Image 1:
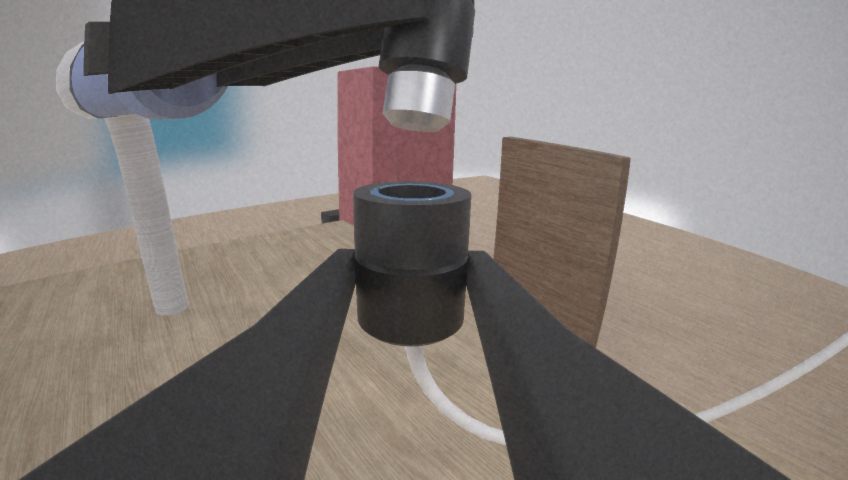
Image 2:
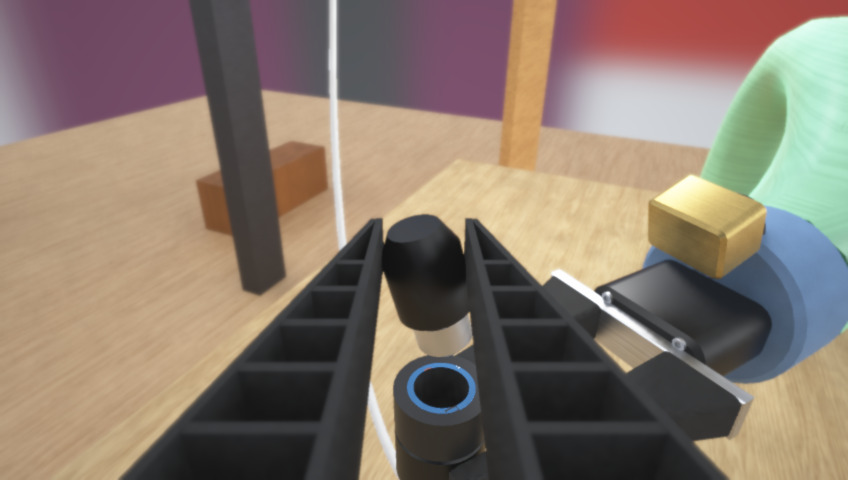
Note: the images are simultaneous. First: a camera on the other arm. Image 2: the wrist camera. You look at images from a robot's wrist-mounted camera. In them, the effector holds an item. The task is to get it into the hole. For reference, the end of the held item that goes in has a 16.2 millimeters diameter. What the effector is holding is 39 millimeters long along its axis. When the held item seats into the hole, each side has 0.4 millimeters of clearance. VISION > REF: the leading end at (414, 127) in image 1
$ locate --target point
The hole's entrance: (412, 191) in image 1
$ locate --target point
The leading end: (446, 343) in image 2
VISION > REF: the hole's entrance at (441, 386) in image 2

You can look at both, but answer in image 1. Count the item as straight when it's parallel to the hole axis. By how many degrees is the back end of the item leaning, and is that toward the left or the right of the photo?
7°, toward the right.
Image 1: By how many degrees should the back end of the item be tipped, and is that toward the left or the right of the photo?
7°, toward the left.
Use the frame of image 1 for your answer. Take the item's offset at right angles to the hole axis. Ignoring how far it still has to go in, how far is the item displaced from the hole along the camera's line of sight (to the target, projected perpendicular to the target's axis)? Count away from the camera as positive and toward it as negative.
-1.7 mm
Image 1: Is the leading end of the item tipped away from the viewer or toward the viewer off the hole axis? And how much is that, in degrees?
12° toward
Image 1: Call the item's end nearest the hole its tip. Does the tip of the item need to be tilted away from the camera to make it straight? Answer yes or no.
yes
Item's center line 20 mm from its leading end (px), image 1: (426, 49)
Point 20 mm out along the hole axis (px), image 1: (413, 110)
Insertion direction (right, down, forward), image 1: [-0.02, 0.95, 0.31]
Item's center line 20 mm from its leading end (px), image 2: (430, 287)
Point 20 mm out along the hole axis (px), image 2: (442, 334)
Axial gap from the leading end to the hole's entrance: 16.0 mm
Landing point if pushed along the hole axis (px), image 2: (445, 383)
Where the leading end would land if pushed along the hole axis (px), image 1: (413, 192)
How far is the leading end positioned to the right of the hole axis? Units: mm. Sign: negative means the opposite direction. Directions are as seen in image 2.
+1.3
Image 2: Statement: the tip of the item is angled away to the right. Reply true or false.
true
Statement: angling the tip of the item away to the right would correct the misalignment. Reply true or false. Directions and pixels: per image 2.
false
